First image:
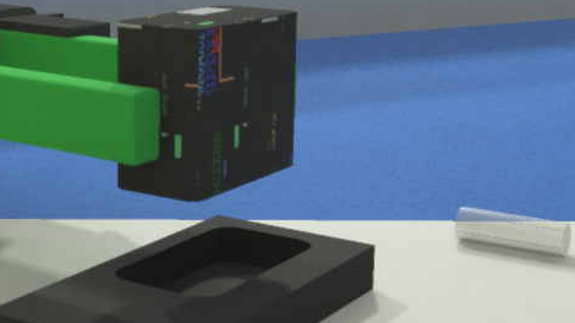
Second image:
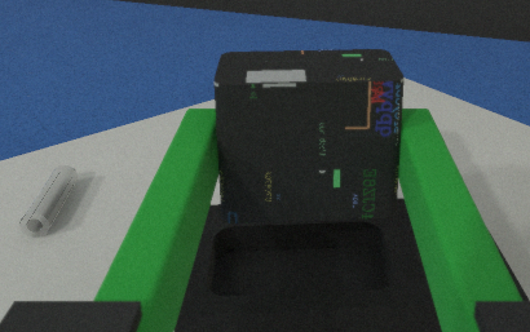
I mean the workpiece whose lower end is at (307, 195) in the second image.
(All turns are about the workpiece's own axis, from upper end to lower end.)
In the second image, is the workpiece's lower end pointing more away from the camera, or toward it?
Away
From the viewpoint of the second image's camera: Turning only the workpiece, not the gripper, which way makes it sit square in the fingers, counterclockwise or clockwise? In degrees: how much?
Clockwise, 3 degrees
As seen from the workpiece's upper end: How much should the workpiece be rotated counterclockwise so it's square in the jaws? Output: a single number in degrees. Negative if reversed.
-3
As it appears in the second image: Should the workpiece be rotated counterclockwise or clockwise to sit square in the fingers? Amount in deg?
Clockwise, 3 degrees
